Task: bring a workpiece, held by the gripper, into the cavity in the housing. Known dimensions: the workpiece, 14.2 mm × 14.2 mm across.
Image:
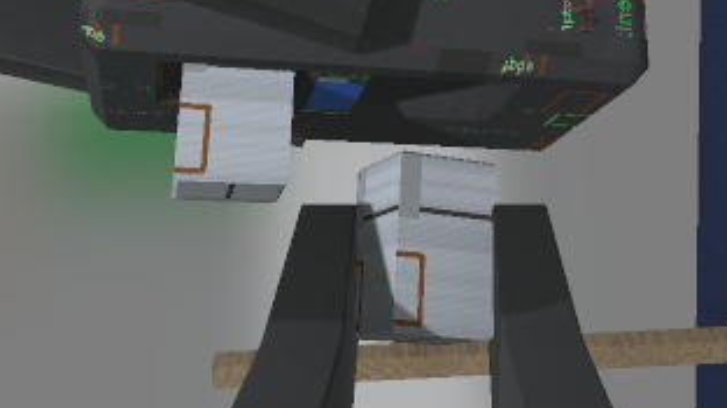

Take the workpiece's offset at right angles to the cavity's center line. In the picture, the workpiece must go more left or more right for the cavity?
More right
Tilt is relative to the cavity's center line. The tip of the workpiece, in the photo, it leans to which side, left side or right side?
right
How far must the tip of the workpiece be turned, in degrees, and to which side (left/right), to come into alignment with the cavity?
2.0 degrees, left
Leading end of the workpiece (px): (427, 166)
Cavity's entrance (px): (432, 99)
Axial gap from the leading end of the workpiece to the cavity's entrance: 0.0097 m
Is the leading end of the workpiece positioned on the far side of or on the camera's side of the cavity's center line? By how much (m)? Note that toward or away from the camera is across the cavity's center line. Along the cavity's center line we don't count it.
Camera's side, 0.0015 m
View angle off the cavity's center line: 74.8°
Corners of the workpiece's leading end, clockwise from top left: (363, 168), (403, 150), (492, 163), (448, 180)
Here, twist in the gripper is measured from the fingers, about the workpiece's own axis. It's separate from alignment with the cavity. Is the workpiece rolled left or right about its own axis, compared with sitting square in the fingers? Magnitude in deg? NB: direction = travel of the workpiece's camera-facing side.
Right, 25.9°
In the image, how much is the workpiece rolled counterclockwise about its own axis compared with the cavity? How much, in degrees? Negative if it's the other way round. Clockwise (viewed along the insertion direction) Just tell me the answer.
-13.9
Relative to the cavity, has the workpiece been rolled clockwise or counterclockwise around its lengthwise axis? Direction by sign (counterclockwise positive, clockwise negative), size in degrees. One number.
-13.9
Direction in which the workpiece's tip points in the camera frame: [0.03, -0.92, 0.39]
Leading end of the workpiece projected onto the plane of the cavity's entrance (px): (427, 96)
